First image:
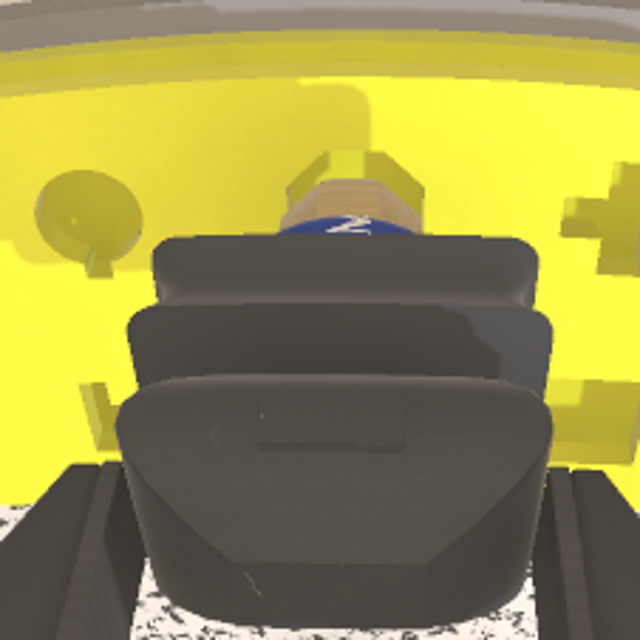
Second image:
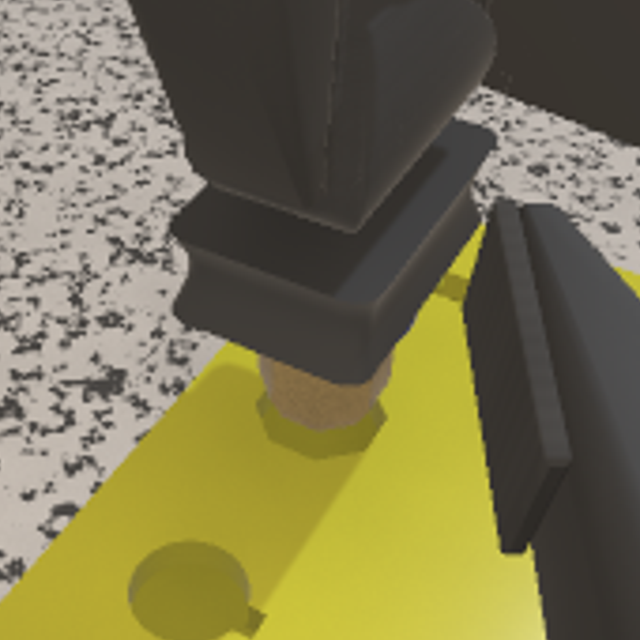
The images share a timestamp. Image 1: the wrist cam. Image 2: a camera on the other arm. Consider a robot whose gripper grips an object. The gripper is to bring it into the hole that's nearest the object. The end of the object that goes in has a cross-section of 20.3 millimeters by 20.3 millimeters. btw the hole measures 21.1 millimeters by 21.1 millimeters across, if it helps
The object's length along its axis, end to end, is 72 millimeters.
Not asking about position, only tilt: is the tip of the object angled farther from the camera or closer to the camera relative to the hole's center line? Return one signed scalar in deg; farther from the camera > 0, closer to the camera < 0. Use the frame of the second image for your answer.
-0.2
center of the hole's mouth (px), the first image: (355, 210)
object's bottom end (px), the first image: (352, 223)
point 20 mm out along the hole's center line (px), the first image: (350, 281)
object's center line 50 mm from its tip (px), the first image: (338, 446)
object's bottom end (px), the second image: (321, 395)
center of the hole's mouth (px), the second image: (320, 410)
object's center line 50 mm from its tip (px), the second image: (343, 143)
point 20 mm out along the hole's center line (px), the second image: (328, 325)
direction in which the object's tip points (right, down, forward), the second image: [0.02, 0.74, 0.68]
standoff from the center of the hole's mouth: 4.0 mm
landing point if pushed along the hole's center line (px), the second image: (319, 411)
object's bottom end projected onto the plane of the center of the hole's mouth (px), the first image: (353, 210)
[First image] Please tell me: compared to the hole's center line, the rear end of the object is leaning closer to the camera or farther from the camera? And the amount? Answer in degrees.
closer, 0.2°
